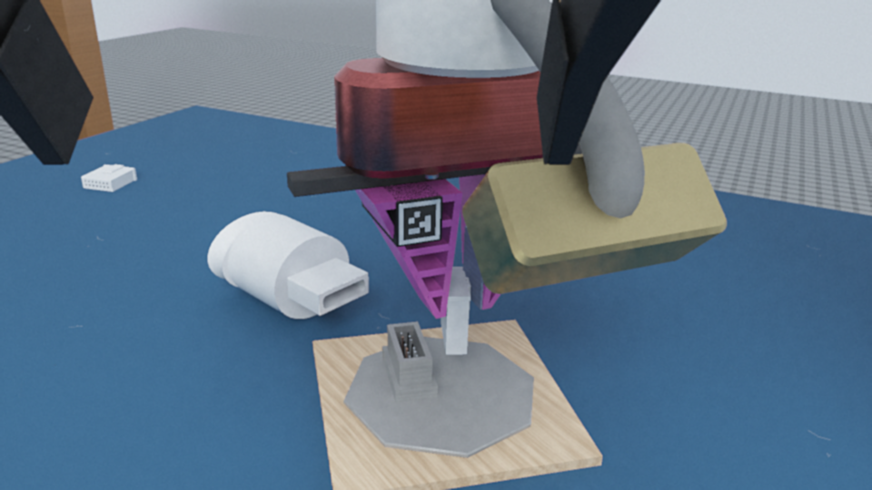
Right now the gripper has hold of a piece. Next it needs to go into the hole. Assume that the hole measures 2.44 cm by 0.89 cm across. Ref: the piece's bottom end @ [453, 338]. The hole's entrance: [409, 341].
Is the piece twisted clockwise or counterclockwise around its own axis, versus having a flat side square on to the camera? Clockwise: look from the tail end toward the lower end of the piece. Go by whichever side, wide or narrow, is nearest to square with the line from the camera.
Counterclockwise
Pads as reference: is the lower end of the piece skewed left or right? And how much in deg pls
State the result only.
0°
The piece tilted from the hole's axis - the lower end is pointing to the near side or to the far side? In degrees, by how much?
0°
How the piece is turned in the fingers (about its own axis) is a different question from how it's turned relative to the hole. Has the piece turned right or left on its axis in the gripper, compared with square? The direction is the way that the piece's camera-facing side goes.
Left
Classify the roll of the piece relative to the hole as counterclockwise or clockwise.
Clockwise
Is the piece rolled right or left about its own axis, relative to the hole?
Left
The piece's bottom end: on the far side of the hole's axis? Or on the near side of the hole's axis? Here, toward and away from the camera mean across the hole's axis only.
Far side
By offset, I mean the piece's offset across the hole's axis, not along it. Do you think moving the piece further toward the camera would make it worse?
No
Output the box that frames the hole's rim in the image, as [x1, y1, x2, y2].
[393, 324, 425, 358]
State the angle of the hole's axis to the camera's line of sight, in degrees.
57°
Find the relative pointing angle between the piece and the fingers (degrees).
0°
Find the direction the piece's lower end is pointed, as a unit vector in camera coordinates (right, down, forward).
[-0.02, 0.91, 0.42]
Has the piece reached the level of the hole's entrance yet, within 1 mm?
Yes
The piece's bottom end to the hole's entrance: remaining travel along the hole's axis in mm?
0.2 mm
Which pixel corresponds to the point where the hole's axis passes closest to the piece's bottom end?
[409, 340]
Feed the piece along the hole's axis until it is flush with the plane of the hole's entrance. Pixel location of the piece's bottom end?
[453, 339]
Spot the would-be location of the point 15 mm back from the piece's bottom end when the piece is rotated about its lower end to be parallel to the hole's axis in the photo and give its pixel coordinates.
[454, 307]
